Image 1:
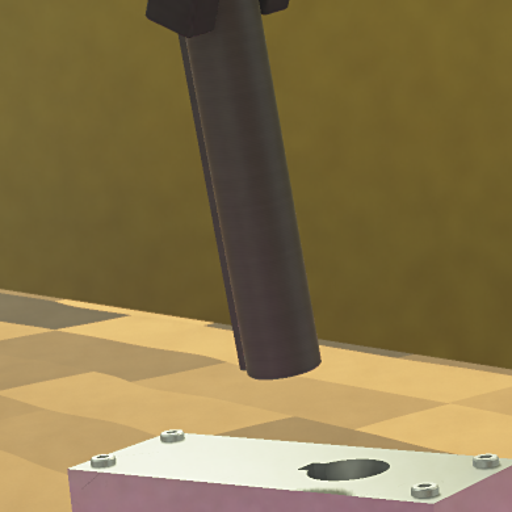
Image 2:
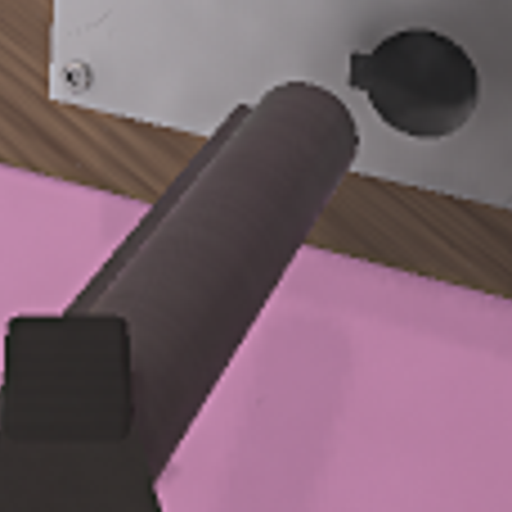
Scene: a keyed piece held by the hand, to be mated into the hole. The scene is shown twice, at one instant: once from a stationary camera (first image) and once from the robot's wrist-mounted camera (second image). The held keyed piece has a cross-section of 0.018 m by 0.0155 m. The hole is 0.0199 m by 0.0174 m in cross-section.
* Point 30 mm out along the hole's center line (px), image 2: (377, 154)
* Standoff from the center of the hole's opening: 0.0213 m

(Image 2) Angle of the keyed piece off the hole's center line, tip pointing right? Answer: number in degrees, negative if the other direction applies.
1.9
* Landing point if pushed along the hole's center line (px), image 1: (294, 468)
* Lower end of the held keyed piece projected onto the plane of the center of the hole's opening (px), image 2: (342, 84)

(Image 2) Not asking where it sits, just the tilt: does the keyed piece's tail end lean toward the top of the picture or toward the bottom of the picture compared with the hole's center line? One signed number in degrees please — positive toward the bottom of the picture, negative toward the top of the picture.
5.4

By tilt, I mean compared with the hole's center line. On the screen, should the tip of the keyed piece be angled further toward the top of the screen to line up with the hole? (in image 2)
No
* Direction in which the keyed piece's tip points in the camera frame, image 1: [0.15, 0.96, 0.23]

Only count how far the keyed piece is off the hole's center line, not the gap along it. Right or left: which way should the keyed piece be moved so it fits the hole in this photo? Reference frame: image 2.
right
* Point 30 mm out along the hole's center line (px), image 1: (335, 327)
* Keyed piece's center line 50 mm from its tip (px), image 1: (242, 131)
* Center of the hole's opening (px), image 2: (421, 84)
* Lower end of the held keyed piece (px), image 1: (284, 369)

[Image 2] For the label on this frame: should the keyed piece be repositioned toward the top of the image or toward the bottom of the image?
Top

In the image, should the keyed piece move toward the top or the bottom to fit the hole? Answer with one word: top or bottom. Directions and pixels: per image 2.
top
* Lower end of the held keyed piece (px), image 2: (306, 131)
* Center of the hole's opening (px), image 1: (348, 469)
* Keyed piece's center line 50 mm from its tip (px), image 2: (170, 322)
